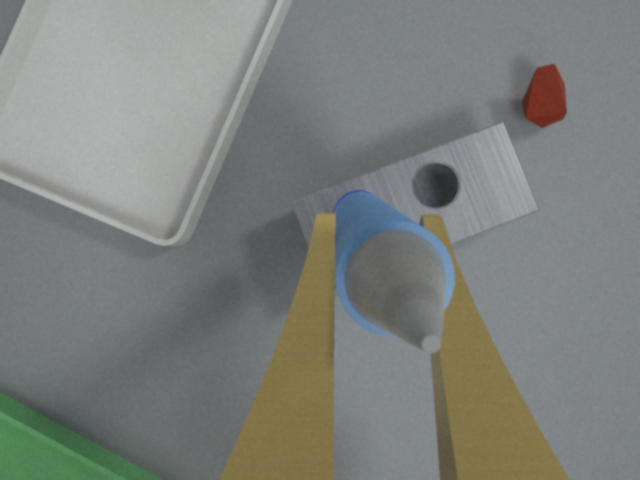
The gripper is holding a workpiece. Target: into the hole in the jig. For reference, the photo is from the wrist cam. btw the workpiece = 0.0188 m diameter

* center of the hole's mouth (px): (436, 184)
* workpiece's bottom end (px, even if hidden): (358, 215)
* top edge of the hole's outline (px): (436, 162)
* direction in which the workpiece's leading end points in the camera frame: [0.02, -0.15, 0.99]
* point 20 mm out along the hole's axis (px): (448, 176)
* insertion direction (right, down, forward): [0.02, 0.04, 1.00]
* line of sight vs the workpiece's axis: 7°
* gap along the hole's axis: 0.029 m
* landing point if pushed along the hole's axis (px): (354, 221)
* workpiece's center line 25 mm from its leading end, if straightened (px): (363, 208)
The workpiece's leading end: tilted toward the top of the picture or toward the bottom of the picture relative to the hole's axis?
up
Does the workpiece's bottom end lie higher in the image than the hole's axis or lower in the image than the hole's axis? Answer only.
lower
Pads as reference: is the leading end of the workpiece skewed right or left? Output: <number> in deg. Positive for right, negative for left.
0
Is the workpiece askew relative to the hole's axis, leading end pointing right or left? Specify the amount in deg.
0°
